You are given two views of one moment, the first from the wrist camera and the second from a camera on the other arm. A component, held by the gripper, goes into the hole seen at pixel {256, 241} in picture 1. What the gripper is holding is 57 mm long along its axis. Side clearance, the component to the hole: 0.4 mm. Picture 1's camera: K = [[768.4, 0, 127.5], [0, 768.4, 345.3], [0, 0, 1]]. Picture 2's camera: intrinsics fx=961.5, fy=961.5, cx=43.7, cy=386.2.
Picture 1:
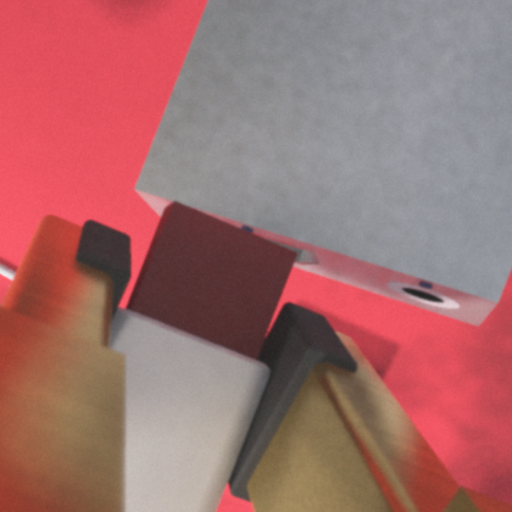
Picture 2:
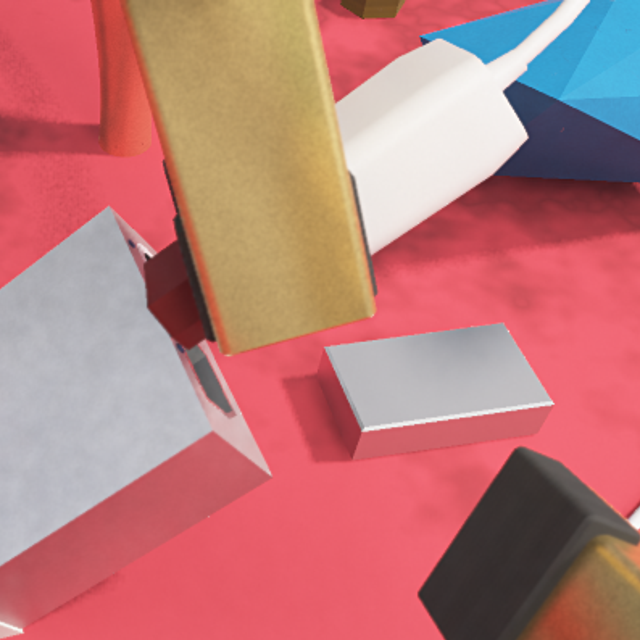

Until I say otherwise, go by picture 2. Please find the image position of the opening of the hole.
(203, 369)
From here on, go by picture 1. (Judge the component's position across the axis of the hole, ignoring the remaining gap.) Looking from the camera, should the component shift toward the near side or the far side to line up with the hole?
Far side
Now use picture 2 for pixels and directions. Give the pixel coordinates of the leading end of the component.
(164, 309)
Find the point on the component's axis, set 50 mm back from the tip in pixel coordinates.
(439, 116)
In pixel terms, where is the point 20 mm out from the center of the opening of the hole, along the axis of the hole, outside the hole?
(298, 306)
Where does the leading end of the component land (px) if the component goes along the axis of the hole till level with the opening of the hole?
(147, 321)
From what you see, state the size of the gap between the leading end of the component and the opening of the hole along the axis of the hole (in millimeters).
4 mm
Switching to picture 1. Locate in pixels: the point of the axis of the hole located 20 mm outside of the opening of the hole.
(213, 351)
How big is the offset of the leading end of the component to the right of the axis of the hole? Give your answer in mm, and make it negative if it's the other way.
-5
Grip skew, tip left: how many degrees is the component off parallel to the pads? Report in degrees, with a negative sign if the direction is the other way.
0
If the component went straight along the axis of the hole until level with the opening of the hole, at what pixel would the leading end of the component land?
(235, 208)
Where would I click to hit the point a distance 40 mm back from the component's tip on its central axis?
(126, 485)
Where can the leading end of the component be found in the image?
(226, 230)
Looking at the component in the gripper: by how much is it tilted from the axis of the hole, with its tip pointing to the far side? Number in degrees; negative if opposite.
0
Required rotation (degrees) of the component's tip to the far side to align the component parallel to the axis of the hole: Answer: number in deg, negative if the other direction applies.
0
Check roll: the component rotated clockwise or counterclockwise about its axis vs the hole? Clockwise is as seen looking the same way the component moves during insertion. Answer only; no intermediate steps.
Clockwise
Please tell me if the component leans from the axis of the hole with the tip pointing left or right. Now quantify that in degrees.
0 degrees
